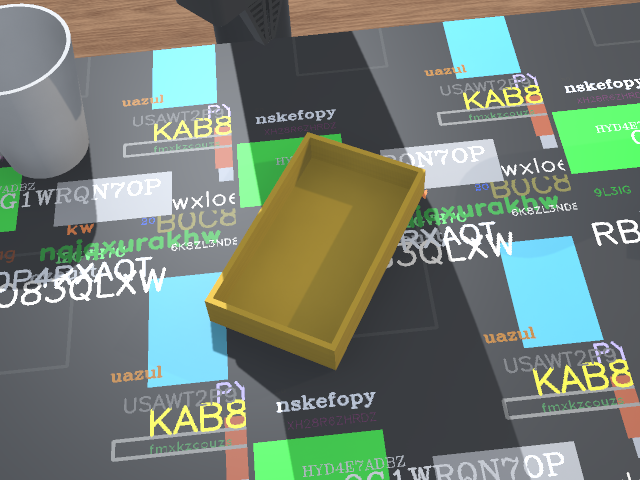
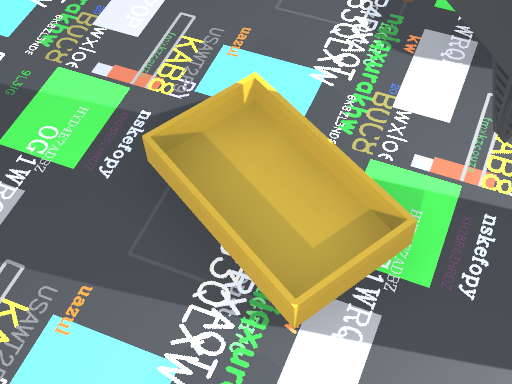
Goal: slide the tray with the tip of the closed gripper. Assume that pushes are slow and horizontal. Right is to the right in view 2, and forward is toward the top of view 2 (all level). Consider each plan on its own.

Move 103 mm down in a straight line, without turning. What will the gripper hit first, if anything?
The table

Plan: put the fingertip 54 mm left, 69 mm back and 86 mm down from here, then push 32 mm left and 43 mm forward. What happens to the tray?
It slides along with almost no turn.

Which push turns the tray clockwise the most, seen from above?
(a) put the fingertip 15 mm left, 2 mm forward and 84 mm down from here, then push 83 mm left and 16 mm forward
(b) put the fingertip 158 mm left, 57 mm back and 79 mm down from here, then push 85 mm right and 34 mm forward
(a)

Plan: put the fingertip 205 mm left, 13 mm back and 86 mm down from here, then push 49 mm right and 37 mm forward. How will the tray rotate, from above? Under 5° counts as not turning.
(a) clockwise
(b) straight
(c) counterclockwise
a

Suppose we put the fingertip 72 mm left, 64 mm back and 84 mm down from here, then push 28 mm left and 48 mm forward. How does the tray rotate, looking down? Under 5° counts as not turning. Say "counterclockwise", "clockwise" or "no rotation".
no rotation

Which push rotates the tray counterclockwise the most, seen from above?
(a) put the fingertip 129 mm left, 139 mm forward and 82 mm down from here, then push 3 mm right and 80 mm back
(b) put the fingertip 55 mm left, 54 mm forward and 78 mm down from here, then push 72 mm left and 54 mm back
(a)
